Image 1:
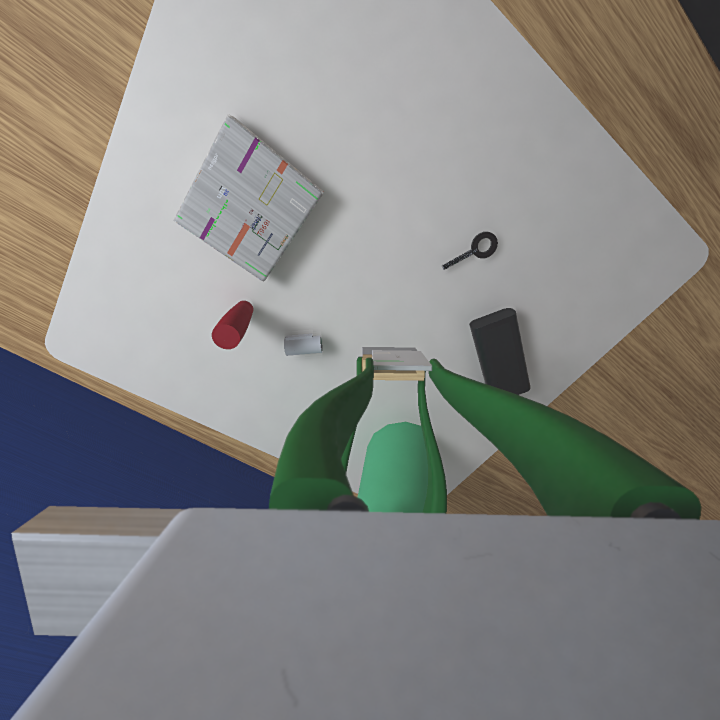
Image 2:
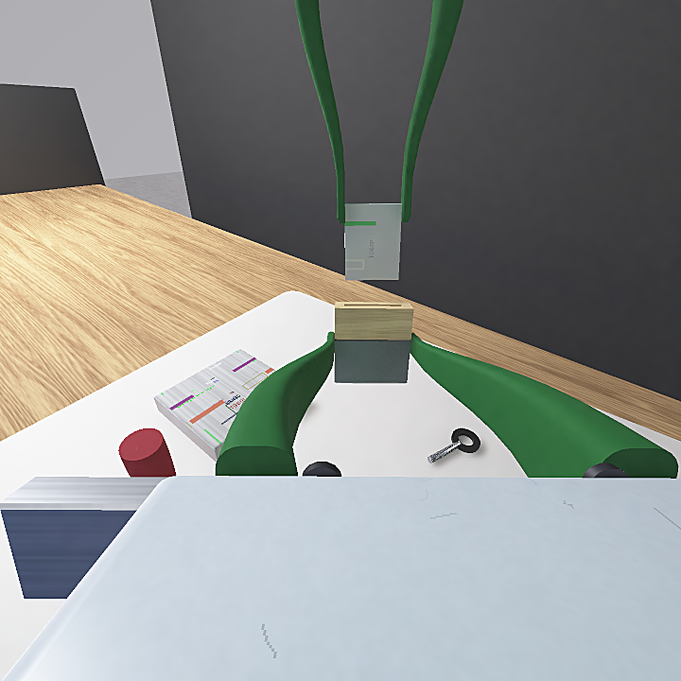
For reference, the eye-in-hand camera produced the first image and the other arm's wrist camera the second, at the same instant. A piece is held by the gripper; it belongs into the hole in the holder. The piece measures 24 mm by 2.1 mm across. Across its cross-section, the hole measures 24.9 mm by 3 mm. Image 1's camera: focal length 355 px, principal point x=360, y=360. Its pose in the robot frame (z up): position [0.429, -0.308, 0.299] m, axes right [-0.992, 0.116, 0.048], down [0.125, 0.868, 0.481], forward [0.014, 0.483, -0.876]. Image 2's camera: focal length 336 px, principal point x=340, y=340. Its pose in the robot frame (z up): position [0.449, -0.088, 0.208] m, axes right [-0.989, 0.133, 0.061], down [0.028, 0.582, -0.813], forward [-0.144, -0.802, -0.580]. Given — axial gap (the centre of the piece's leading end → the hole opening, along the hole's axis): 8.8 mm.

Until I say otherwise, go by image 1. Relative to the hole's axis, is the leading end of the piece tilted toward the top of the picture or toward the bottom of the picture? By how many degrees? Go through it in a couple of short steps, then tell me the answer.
Leading end at x=396, y=352
30 mm back along its center line: x=402, y=366
If it were straight, that would be at x=403, y=368
The difference has a component of 1.4 px toward the top of the picture
At about 2.33 px/mm, that's 1.4 / 2.33 = 0.6 mm
Its back end leans asin(0.6 / 30) = 1° that way, so its leading end points toward the bottom of the picture
Answer: 1° down
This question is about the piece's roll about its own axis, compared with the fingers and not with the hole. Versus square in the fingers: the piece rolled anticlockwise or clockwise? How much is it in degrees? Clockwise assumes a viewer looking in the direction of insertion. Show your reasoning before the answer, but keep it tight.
Across its leading end, its midline runs from x=372, y=352 to x=420, y=352
Square in the fingers, that would run from x=372, y=352 to x=420, y=352
So it's rolled about 0°
Answer: 0°
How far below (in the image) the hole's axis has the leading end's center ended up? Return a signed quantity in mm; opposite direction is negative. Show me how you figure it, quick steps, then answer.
Leading end at x=396, y=352, hole at x=393, y=370
Gap along the axis ≈ 8.8 mm
Pushed straight in, it lands at x=394, y=348
Its miss has a component of 21.7 px toward the top of the picture
Scale that way ≈ 1.85 px/mm
Offset = 21.7 / 1.85 = 11.7 mm
Answer: -11.7
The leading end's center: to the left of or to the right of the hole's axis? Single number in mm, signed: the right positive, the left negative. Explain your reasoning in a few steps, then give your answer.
Leading end at x=396, y=352, hole at x=393, y=370
Gap along the axis ≈ 8.8 mm
Pushed straight in, it lands at x=394, y=348
Its miss has a component of 0.4 px to the right
Scale that way ≈ 1.91 px/mm
Offset = 0.4 / 1.91 = 0.2 mm
Answer: 0.2
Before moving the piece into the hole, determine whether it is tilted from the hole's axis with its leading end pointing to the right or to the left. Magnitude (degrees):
1° right
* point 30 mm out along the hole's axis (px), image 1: x=400, y=388
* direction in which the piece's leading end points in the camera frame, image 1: [0.02, -0.22, 0.98]
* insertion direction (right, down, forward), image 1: [0.00, -0.24, 0.97]
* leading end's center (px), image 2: x=371, y=279
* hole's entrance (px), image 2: x=373, y=305
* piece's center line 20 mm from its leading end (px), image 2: x=372, y=233
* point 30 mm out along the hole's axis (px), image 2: x=376, y=231
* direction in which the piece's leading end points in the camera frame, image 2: [0.01, 0.94, 0.33]
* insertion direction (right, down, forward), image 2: [-0.01, 0.94, 0.35]
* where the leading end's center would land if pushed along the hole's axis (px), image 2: x=370, y=298
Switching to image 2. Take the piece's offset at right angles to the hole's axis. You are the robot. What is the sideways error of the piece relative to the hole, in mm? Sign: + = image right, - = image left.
-1.2 mm
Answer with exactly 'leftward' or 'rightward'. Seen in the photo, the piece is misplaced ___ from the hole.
leftward
